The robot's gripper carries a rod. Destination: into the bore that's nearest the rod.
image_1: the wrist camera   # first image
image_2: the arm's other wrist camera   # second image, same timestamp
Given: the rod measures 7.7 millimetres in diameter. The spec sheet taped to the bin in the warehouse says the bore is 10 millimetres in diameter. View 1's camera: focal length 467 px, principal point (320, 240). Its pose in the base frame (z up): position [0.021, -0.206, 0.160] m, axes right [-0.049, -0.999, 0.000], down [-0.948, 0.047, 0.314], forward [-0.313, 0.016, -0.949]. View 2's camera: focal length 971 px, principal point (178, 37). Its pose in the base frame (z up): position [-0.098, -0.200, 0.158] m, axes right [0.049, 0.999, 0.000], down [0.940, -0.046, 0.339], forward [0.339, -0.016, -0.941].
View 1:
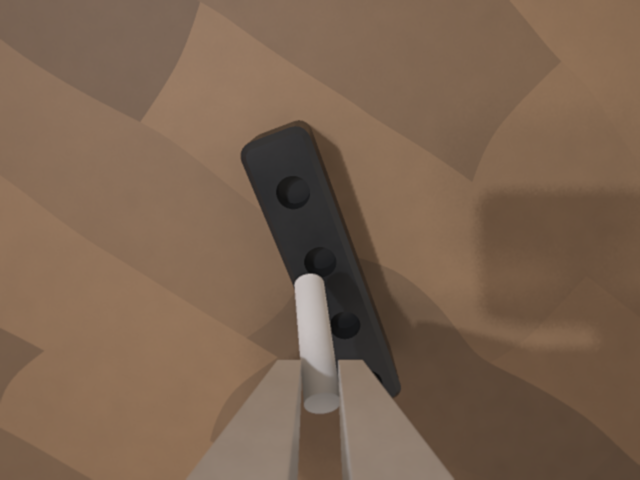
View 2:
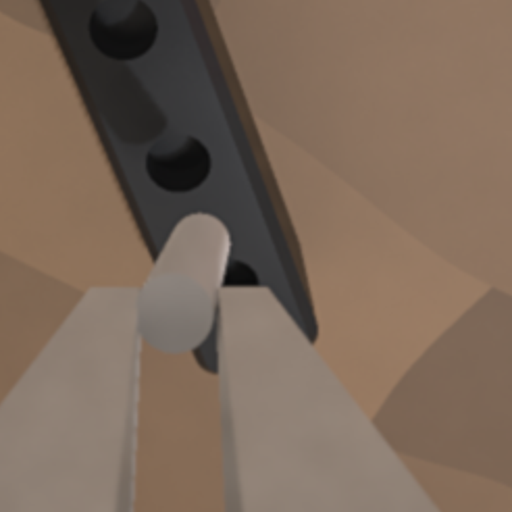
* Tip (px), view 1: (309, 284)
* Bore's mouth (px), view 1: (320, 262)
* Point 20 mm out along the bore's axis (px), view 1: (320, 289)
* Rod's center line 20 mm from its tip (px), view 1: (316, 345)
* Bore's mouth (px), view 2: (178, 163)
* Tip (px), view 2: (200, 242)
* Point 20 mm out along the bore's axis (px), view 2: (178, 233)
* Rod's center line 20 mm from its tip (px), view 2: (187, 277)
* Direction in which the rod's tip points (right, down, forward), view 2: [0.10, 0.02, 1.00]
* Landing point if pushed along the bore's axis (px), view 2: (197, 171)
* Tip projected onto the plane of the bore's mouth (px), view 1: (310, 258)
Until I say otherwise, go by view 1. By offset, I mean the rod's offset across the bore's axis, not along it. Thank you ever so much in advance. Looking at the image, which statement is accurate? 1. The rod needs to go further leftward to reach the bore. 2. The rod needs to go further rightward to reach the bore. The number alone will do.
2
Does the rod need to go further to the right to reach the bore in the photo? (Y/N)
Y
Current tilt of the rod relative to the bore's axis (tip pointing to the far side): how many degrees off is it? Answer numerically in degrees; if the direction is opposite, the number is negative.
-20.6
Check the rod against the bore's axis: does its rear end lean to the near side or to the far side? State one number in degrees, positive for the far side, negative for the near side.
20.6
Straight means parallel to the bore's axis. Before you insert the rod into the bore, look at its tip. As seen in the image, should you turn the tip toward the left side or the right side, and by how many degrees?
The right side, 6.1 degrees
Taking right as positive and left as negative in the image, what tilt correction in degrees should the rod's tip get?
6.1°
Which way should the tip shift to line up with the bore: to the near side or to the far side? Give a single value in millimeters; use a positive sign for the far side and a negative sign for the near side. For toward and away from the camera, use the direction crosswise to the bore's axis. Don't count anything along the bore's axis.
1.3
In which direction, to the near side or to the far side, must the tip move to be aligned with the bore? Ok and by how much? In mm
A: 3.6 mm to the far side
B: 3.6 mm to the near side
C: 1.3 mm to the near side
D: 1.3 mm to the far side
D
